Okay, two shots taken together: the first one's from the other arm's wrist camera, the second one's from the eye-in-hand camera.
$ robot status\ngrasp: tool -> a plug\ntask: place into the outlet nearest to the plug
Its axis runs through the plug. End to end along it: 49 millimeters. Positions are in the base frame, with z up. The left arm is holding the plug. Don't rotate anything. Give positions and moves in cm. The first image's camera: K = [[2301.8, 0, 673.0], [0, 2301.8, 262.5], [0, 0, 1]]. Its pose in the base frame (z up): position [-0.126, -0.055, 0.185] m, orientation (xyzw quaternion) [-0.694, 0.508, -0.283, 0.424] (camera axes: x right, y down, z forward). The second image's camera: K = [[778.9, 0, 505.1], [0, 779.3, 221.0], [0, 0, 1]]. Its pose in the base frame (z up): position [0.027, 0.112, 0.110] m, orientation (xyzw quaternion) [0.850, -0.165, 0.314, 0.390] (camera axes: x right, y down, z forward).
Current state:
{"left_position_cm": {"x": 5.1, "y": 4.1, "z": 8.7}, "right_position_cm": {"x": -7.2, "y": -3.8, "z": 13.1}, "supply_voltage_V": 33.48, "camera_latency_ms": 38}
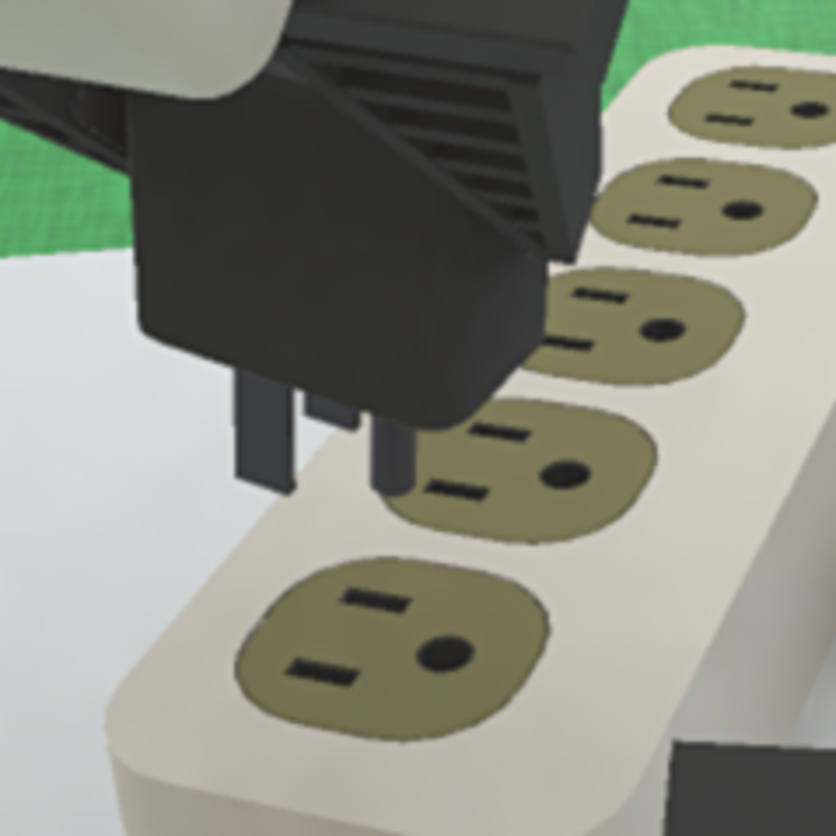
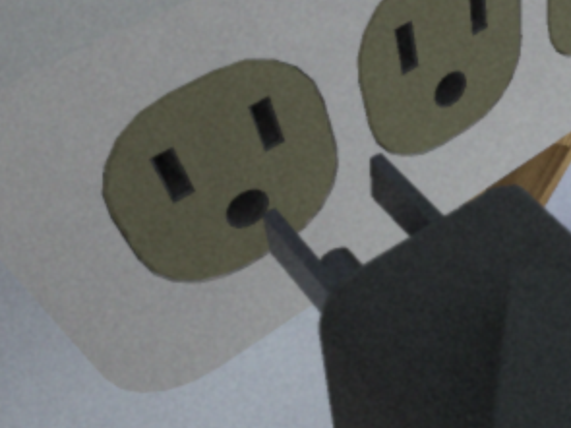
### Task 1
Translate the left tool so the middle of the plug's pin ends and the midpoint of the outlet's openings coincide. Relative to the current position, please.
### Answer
{"x": -0.3, "y": -0.5, "z": -1.9}
